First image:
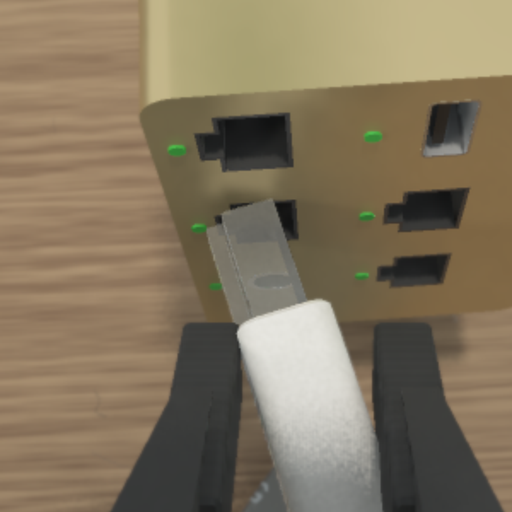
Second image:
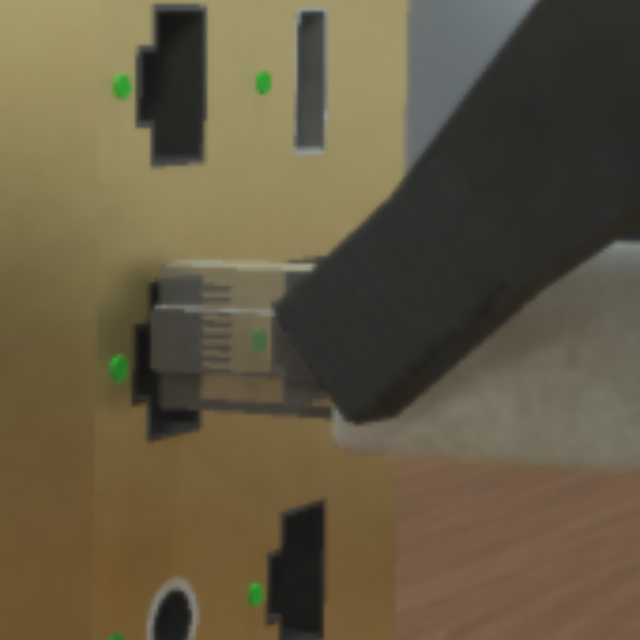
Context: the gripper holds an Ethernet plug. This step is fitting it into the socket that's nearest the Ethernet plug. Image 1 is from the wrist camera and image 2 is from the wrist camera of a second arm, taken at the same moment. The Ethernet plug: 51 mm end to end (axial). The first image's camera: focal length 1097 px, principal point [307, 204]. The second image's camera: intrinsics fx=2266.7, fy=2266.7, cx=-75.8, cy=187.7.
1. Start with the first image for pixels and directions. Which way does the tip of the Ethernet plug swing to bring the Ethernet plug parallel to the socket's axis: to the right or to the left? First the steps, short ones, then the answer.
Tip at [248, 223]
30 mm back along its center line: [321, 446]
If it were straight, that would be at [260, 459]
The difference has a component of 61.4 px to the right
At about 8.55 px/mm, that's 61.4 / 8.55 = 7.2 mm
Its rear end leans asin(7.2 / 30) = 14° that way, so its tip points to the left
Final answer: right
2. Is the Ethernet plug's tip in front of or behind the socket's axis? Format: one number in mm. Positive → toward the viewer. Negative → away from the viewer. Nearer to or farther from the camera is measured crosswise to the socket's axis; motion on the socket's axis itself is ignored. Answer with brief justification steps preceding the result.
The first image: tip at [248, 223], socket at [265, 222]
The second image: tip at [172, 332], socket at [175, 357]
Let g be the gap along the axis, d the offset away from the first image's camera, and s the offset to the right in the first image
s ≈ -2.1 mm
In the first image it looks 0.0 mm out along the axis: 0.92 g + 0.39 d = 0.0
In the second image it looks -2.0 mm across the axis (down is positive): 0.99 d - 0.13 s = -2.0
Solving: g = 1.0 mm, d = -2.3 mm
Final answer: 2.3
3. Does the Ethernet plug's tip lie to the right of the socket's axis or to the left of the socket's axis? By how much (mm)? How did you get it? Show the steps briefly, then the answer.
Tip at [248, 223], socket at [265, 222]
Gap along the axis ≈ 1.0 mm
Pushed straight in, it lands at [248, 216]
Its miss has a component of 16.6 px to the left
Scale that way ≈ 7.75 px/mm
Offset = 16.6 / 7.75 = 2.1 mm
Final answer: left, 2.1 mm
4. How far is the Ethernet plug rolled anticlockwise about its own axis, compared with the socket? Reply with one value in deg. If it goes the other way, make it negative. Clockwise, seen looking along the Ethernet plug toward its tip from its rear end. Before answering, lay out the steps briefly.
Across its tip, its midline runs from [215, 232] to [281, 213]
Matched to the socket, that would run from [215, 233] to [281, 213]
So it's rolled about 1° clockwise
Final answer: -1
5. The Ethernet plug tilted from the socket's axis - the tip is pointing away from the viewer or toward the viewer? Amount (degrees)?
away, 1°
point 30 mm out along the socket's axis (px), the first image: [278, 453]
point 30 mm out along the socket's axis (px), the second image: [512, 395]
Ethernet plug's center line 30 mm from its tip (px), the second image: [543, 352]
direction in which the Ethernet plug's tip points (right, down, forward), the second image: [-0.90, -0.03, 0.43]
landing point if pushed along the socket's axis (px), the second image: [162, 331]
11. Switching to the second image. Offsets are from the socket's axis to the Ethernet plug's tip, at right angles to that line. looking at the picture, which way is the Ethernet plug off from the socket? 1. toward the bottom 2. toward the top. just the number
2
